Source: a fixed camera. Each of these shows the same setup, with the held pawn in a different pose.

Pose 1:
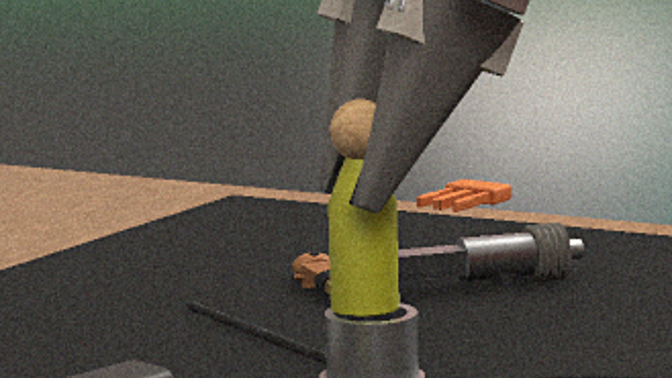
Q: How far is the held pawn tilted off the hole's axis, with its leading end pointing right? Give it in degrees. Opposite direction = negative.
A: 0

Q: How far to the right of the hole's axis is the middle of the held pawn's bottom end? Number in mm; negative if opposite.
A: -1.8

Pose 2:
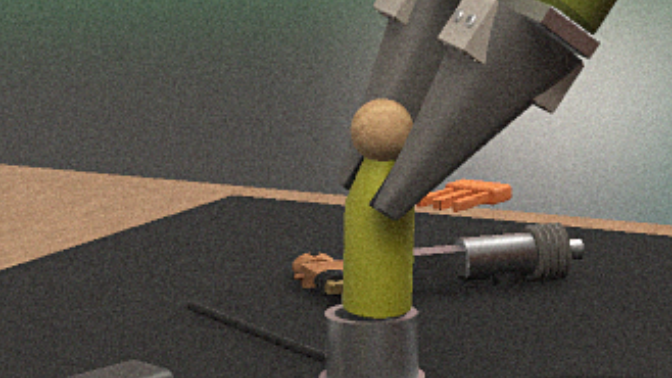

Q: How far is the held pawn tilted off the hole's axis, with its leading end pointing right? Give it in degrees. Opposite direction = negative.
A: -2

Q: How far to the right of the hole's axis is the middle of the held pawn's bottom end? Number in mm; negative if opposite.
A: 1.8

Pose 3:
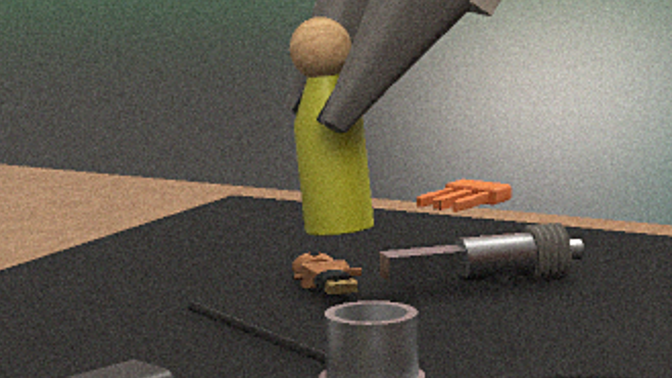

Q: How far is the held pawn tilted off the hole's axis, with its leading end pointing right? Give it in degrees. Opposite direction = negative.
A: 5

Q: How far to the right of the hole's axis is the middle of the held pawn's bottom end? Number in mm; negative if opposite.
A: -8.9

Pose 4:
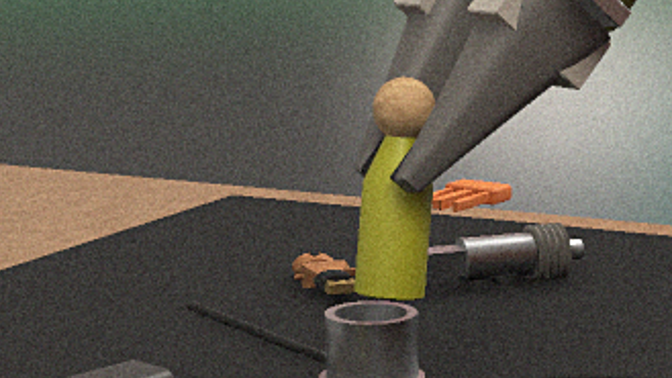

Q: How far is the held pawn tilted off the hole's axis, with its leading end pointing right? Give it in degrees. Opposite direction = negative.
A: -5

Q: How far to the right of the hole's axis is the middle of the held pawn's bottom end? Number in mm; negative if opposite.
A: 5.5

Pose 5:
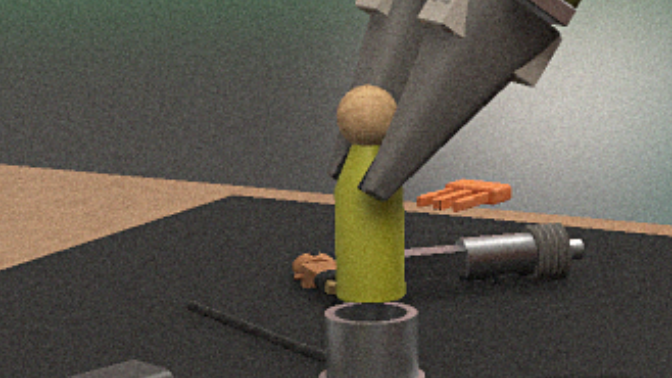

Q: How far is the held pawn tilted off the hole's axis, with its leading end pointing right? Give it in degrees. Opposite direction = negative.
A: 0

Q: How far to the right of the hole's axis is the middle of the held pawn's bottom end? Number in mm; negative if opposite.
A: 0.0

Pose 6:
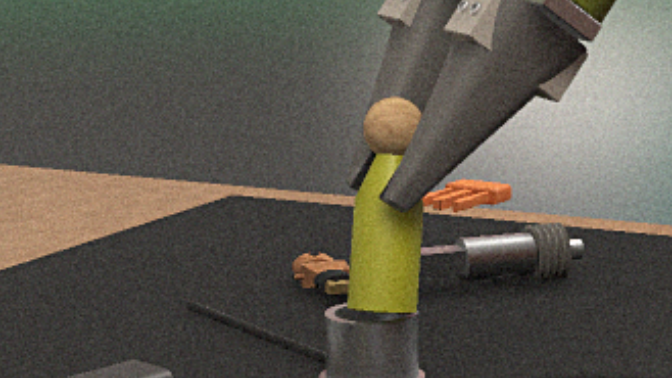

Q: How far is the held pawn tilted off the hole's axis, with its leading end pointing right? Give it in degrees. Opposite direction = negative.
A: -5

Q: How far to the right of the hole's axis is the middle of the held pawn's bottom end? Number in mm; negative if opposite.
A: 3.2

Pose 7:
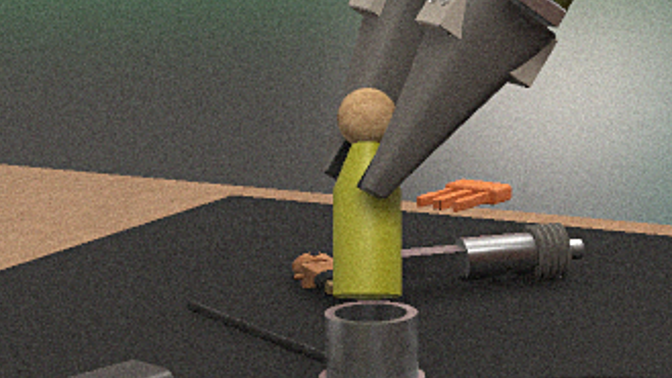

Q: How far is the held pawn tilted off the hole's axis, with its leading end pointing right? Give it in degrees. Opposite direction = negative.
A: -1

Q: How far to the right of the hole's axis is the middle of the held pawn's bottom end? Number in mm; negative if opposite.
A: -1.2

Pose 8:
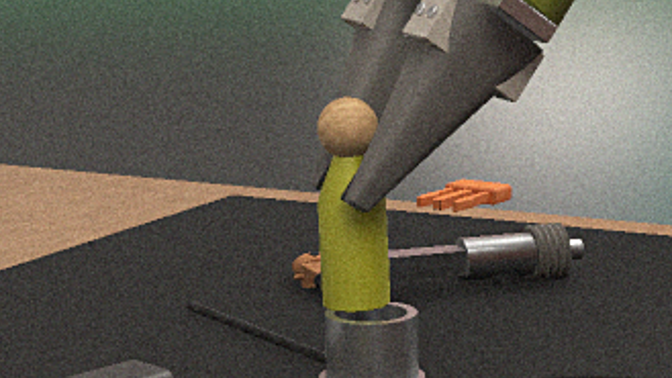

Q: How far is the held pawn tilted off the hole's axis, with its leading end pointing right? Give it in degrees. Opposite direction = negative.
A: 2

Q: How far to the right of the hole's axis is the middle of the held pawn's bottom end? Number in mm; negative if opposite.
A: -4.2
